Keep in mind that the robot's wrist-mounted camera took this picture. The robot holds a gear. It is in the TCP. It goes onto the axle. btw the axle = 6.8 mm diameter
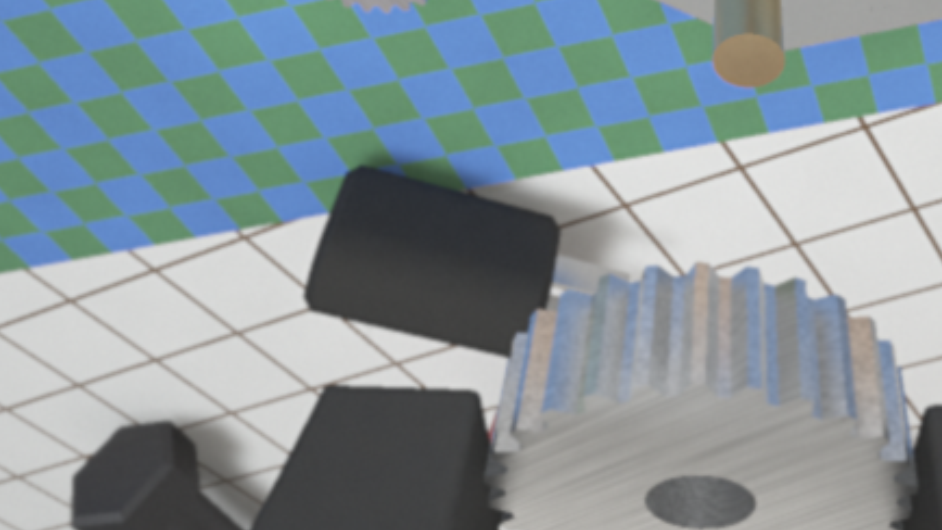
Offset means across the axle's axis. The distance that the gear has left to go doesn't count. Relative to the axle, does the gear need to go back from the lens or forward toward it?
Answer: Forward toward the lens, 3.4 mm.
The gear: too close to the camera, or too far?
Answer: Too far
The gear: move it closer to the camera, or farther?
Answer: Closer
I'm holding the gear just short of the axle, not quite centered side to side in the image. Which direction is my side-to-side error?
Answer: Leftward.
